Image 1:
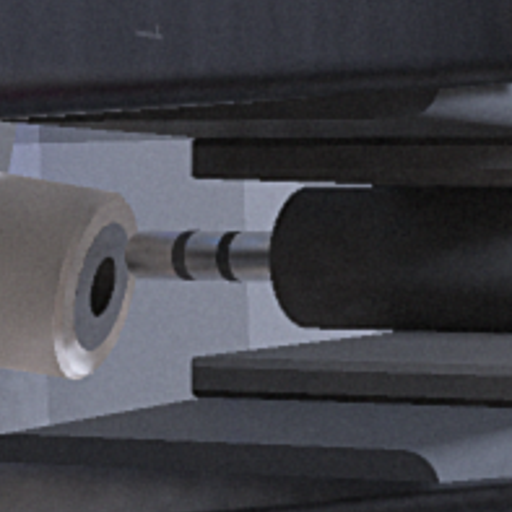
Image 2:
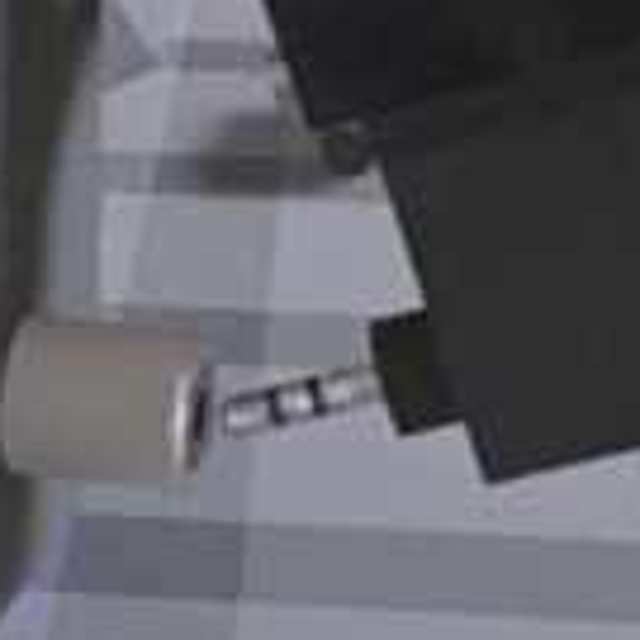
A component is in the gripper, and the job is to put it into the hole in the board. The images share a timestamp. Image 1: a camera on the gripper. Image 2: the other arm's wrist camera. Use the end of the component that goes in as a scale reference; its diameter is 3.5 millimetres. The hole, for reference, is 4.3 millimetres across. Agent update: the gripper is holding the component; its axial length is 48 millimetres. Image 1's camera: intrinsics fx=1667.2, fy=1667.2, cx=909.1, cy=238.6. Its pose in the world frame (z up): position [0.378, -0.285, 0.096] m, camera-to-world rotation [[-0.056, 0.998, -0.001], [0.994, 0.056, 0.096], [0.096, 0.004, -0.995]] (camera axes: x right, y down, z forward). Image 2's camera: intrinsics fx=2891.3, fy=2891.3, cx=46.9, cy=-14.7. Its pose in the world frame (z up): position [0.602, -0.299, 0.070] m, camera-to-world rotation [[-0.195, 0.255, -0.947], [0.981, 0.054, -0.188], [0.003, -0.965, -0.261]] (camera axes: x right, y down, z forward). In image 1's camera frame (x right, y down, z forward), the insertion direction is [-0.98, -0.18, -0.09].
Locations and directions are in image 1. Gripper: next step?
Swing the component's rear end 8° toward the bottom of the picture and 20° further from the camera, pivoting on its tip. Move the component 3 mm toward the bottom of the picture and 1 mm nearer to the camera. Then slide it straight in.
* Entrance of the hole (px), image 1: (102, 286)
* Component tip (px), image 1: (136, 255)
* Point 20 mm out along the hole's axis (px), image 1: (391, 335)
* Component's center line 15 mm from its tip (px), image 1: (325, 257)
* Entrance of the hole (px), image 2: (199, 415)
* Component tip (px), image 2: (223, 420)
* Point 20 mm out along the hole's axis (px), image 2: (440, 448)
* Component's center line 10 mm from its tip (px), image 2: (339, 390)
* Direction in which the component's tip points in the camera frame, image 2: [-0.94, 0.27, 0.22]
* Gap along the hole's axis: 1 mm
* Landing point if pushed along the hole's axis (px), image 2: (206, 417)
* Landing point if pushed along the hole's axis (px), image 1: (115, 251)
